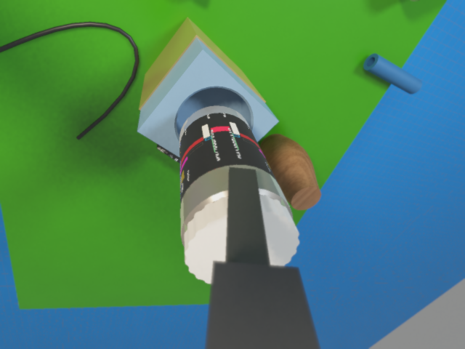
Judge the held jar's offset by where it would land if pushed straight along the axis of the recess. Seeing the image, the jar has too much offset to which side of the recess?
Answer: The left
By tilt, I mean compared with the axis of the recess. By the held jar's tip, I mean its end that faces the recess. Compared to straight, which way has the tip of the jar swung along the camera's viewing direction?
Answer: Away from the camera
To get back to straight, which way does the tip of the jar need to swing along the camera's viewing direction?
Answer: Toward the camera
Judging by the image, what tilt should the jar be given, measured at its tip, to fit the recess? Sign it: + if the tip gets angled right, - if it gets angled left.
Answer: -1.5°
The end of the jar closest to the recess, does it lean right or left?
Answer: It leans right.
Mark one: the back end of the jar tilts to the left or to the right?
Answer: left
